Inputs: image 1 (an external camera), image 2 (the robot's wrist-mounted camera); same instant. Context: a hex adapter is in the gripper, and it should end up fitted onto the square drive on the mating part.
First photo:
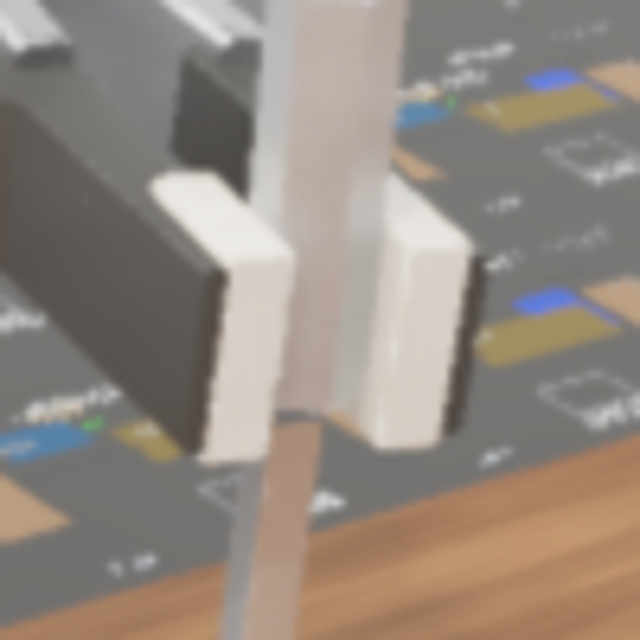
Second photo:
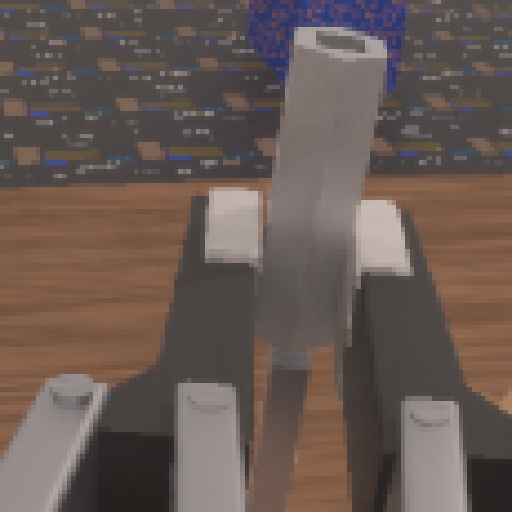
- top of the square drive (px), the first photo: (285, 410)
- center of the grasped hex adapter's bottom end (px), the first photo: (301, 385)
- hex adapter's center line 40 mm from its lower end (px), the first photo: (333, 34)
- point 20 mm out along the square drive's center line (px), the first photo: (306, 239)
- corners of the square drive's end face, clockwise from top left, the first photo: (246, 400), (299, 395), (324, 420), (271, 426)
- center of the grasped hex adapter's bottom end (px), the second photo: (289, 329)
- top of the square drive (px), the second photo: (290, 357)
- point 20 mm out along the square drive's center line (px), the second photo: (306, 242)
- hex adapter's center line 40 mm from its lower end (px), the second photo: (333, 85)
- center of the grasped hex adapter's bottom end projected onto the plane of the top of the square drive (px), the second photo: (286, 350)
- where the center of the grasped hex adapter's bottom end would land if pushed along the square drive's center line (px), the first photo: (297, 417)
